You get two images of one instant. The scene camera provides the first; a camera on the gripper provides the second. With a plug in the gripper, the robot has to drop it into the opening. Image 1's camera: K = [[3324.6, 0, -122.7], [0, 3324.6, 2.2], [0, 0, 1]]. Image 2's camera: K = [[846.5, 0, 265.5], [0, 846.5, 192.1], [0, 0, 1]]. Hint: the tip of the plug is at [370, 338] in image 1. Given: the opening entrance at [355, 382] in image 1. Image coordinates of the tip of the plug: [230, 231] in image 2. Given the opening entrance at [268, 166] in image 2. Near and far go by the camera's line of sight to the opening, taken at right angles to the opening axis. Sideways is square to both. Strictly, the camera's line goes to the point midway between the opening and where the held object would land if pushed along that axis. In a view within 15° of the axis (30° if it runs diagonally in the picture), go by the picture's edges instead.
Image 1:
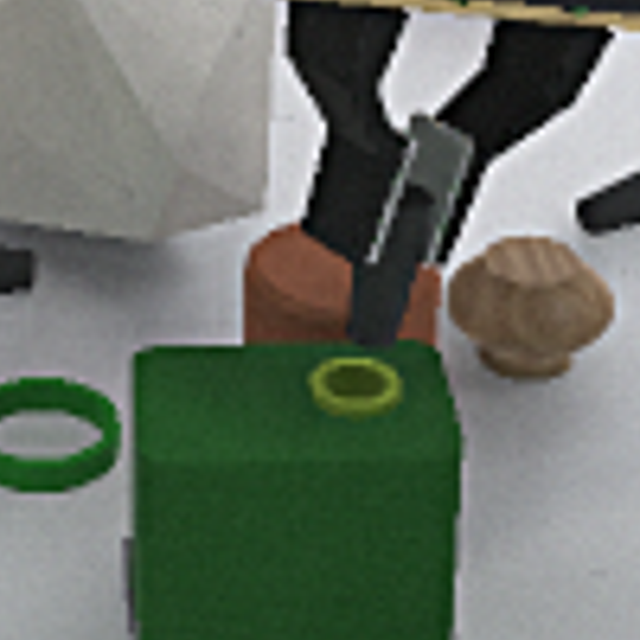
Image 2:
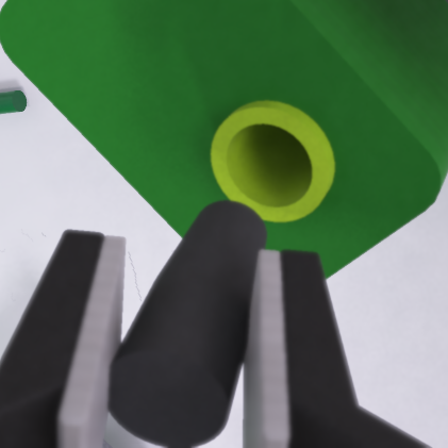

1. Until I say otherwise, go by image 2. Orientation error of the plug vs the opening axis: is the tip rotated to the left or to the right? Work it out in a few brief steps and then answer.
Tip at [230, 231]
30 mm back along its center line: [168, 392]
If it were straight, that would be at [116, 373]
The difference has a component of 51.2 px to the right
At about 9.83 px/mm, that's 51.2 / 9.83 = 5.2 mm
Its rear end leans asin(5.2 / 30) = 10° that way, so its tip points to the left
Answer: Left
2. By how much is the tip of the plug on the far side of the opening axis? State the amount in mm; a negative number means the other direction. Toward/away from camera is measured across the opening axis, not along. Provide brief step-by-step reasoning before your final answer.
Image 2: tip at [230, 231], opening at [268, 166]
Image 1: tip at [370, 338], opening at [355, 382]
Let g be the gap along the axis, d the offset away from image 2's camera, and s the offset to the right in image 2
s ≈ 1.7 mm
In image 2 it looks 9.7 mm out along the axis: 0.55 g + 0.84 d - 0.01 s = 9.7
In image 1 it looks 8.7 mm out along the axis: 0.83 g - 0.53 d + 0.16 s = 8.7
Solving: g = 12.4 mm, d = 3.5 mm
Answer: 3.5
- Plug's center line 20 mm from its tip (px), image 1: [389, 246]
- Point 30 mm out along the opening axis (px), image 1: [360, 253]
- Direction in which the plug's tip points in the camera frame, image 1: [-0.13, 0.92, 0.37]
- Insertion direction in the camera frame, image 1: [0.03, 0.89, 0.46]
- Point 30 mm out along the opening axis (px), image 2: [174, 279]
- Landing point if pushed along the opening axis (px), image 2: [264, 189]
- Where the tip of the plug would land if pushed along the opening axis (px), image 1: [368, 391]
